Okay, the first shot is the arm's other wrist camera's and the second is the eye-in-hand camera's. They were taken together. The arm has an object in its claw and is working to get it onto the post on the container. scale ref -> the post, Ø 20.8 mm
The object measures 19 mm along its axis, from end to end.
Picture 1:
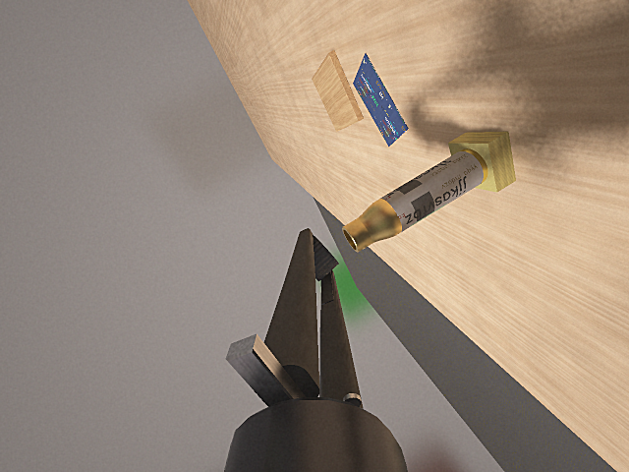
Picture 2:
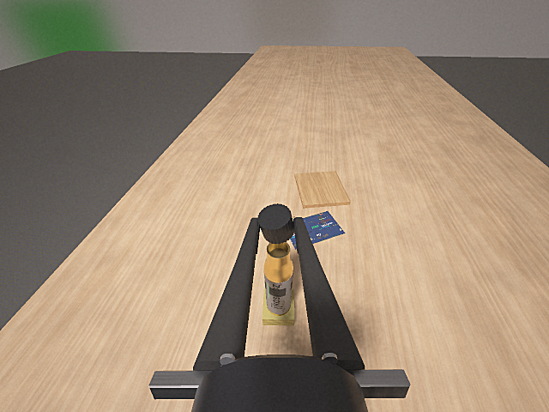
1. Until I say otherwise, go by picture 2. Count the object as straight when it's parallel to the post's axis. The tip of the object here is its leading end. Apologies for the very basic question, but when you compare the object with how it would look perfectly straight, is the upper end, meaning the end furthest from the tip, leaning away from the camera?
No

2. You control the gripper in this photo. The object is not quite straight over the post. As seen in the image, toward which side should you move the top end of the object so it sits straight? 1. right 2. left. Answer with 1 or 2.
1

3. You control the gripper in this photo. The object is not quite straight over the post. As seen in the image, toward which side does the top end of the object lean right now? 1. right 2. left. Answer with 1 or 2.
2

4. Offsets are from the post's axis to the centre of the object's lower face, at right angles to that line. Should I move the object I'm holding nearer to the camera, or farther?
I should move it nearer.
